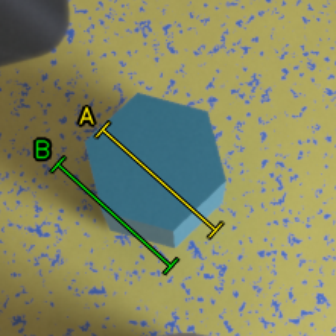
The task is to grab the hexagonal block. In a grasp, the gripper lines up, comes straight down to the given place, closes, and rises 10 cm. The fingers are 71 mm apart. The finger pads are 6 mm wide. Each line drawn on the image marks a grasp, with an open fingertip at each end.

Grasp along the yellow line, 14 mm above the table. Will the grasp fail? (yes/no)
no
